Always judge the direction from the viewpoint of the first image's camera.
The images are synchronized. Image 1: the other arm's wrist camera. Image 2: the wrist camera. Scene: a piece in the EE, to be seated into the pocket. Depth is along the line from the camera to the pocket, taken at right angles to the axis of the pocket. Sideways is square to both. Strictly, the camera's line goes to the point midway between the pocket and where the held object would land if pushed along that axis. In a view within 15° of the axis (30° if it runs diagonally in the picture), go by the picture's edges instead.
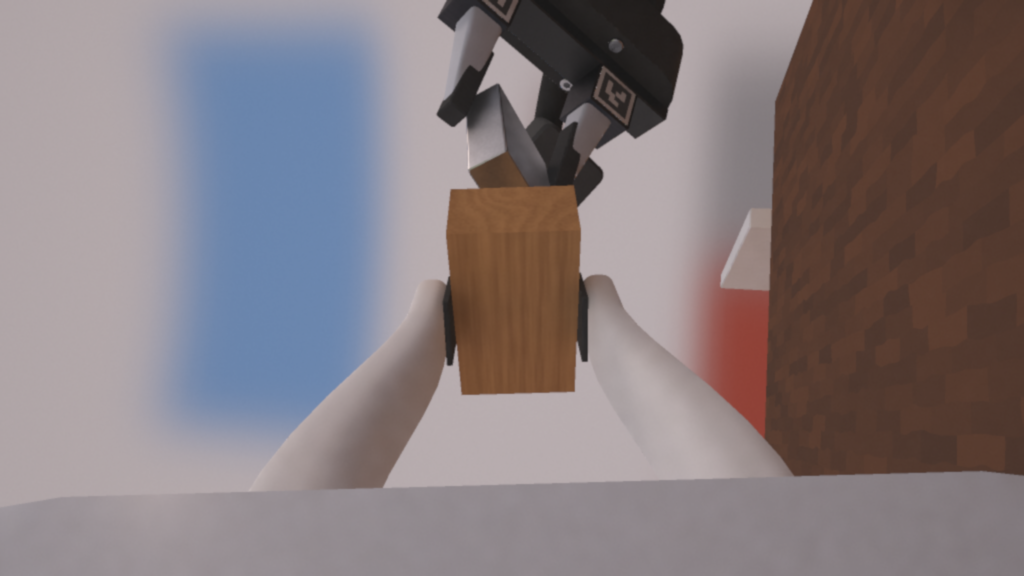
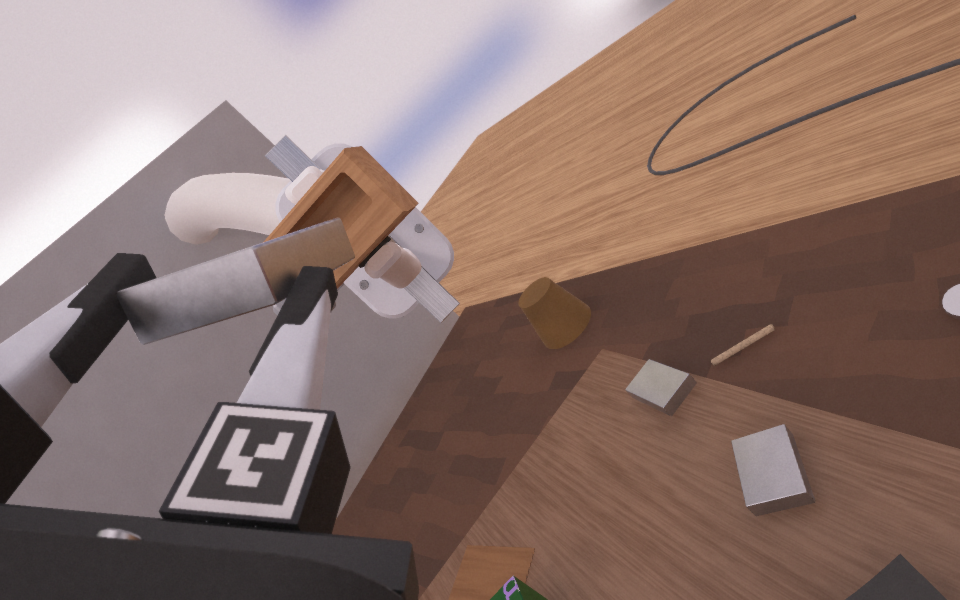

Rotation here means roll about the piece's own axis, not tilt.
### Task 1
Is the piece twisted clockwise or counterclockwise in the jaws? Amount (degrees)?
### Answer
clockwise, 21°
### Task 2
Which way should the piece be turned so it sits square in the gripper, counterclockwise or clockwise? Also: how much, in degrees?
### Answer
counterclockwise, 21°
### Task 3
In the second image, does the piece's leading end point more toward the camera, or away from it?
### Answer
away
